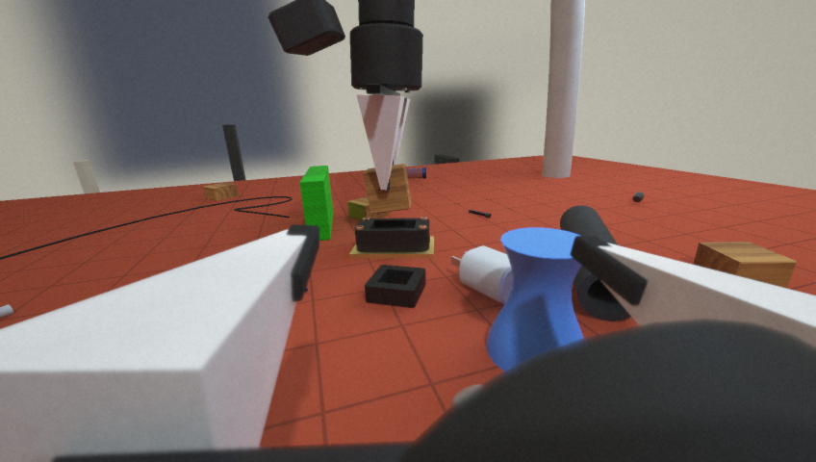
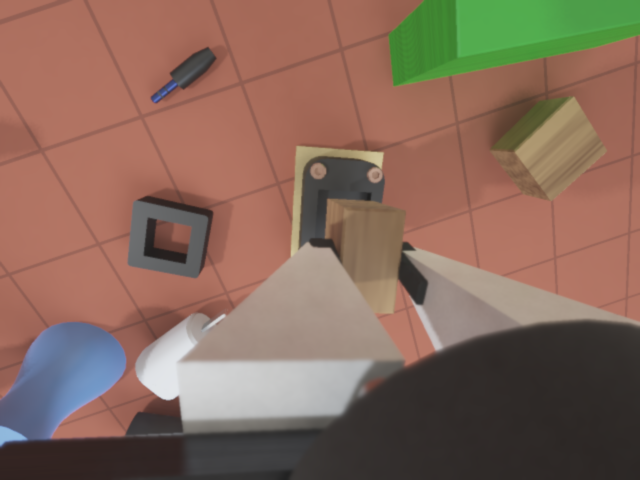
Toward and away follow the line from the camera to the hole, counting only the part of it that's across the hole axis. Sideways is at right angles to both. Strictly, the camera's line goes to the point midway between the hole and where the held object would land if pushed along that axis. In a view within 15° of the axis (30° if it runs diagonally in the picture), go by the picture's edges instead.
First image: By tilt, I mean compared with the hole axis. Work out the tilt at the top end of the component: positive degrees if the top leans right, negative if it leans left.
-7°
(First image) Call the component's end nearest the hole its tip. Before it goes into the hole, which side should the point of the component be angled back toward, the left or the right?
It should be angled back toward the left.
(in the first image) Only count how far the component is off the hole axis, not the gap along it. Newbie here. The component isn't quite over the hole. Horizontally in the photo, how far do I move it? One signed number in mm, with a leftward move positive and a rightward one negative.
-1.0 mm
